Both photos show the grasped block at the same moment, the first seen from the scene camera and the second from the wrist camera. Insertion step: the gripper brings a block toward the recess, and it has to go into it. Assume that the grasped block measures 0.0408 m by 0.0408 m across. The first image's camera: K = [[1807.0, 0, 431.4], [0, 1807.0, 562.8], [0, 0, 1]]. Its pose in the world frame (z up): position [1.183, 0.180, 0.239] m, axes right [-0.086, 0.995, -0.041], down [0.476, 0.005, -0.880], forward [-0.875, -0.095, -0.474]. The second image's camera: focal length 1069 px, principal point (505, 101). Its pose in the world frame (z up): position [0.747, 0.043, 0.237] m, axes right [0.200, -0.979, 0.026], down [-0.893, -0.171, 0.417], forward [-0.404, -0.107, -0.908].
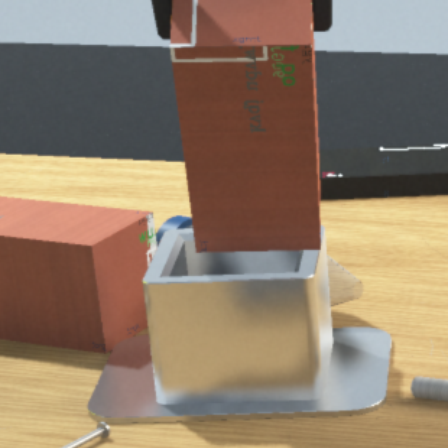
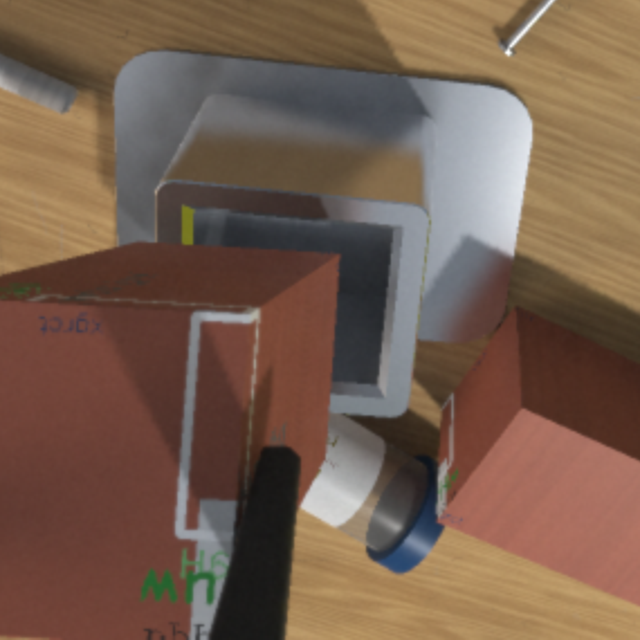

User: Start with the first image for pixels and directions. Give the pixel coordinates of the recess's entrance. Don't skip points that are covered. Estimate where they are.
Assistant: (236, 252)

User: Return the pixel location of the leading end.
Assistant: (259, 206)

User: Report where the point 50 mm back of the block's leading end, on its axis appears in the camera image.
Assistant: (249, 90)

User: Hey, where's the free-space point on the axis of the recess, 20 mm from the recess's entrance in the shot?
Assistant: (230, 194)

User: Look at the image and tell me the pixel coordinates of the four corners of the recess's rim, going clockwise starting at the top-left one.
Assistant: (183, 235), (302, 230), (292, 270), (166, 274)

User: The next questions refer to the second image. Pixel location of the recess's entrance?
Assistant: (288, 306)

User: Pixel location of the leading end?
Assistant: (232, 348)

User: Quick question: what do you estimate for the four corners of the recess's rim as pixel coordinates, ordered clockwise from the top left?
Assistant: (191, 214), (393, 233), (377, 391), (189, 375)

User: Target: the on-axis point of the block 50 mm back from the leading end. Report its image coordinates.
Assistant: (156, 406)

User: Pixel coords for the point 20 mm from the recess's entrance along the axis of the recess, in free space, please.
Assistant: (272, 366)

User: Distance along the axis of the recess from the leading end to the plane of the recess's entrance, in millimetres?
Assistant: 15.2 mm

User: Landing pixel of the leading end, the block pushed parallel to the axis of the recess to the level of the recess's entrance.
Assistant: (246, 304)

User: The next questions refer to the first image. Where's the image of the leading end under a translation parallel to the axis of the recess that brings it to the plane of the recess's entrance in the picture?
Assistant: (262, 250)

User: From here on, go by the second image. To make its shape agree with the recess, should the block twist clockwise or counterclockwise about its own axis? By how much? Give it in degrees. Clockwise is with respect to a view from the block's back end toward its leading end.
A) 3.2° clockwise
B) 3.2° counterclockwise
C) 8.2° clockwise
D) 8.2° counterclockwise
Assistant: A

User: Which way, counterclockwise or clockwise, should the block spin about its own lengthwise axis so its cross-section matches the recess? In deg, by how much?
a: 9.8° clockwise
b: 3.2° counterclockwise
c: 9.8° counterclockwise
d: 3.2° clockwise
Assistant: d

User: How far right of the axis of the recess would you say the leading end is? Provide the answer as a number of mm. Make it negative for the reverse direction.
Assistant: -8.6

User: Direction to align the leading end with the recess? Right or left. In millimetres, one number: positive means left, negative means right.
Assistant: -8.6

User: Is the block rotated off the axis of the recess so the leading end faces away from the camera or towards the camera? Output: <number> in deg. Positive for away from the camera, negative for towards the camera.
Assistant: 26.4

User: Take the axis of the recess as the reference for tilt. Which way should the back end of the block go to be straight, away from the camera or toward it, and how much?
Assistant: Away from the camera, 26.4 degrees.

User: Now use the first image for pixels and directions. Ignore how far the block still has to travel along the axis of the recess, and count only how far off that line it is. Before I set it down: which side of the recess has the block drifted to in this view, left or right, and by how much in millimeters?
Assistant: Right, 8.9 millimeters
